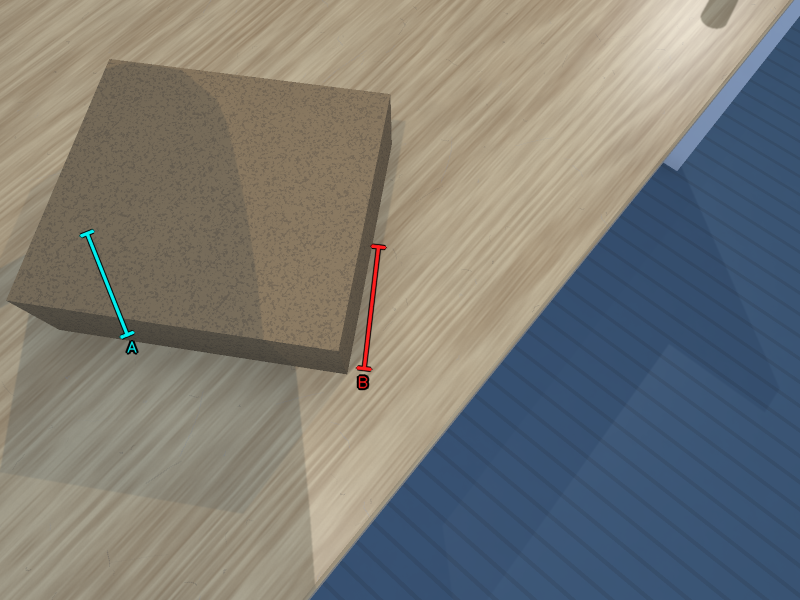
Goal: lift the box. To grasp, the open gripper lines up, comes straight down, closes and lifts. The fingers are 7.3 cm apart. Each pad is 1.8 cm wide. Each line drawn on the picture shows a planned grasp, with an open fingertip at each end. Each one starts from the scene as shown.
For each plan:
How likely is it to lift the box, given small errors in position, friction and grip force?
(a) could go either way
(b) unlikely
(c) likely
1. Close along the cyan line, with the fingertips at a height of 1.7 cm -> b
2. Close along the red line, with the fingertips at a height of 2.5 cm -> b
